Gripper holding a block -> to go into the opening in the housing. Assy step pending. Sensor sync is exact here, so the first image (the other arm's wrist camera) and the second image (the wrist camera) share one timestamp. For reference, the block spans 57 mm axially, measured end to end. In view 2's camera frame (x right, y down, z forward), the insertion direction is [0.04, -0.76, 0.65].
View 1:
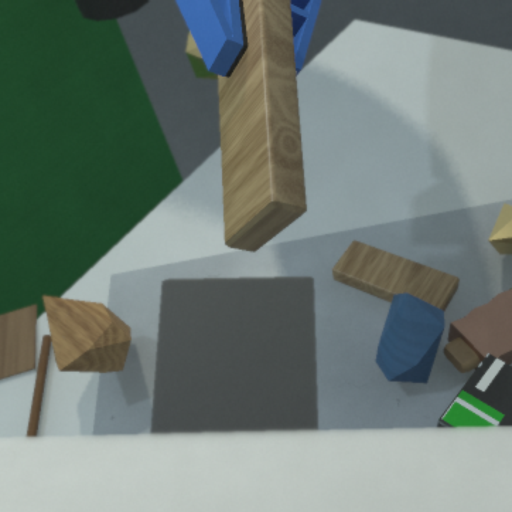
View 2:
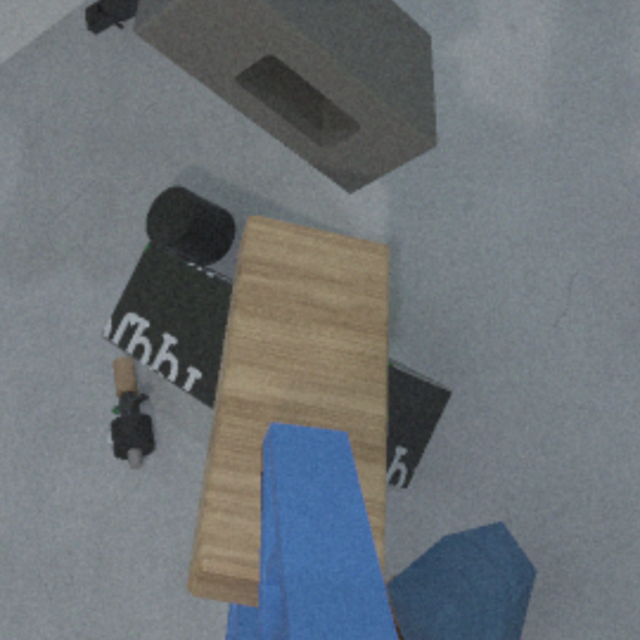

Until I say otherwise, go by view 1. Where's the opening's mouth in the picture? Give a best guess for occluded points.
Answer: (260,344)

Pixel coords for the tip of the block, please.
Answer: (263,231)

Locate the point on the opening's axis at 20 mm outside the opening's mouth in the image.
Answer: (261,248)

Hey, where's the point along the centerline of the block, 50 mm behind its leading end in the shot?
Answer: (252,34)

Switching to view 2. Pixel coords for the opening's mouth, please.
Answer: (299,103)

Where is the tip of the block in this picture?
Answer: (314,243)

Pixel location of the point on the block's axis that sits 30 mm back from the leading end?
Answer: (300,404)

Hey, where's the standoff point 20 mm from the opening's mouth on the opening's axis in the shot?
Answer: (293,194)

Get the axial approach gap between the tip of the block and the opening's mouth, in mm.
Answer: 27 mm

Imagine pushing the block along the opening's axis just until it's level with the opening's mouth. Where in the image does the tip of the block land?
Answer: (319,119)

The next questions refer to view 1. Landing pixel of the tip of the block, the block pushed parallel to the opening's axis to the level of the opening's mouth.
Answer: (263,352)

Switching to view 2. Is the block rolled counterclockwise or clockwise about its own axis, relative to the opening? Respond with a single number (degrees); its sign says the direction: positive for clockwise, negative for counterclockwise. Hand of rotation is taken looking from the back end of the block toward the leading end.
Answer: -33

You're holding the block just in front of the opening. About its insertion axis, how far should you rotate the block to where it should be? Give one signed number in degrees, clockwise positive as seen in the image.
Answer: +33°

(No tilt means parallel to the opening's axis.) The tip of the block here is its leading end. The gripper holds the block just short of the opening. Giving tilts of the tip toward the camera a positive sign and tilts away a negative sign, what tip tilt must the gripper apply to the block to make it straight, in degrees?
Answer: +6°

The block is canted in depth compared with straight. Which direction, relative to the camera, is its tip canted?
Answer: Away from the camera

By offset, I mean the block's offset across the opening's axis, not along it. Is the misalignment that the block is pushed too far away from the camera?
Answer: Yes

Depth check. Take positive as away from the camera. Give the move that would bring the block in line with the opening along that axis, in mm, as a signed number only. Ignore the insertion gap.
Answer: -4

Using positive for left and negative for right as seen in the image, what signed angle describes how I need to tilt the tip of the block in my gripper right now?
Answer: 2°

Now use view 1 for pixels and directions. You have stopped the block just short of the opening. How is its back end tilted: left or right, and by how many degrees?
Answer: Left, 3°

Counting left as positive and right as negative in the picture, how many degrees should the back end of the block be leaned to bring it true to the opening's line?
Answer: -3°
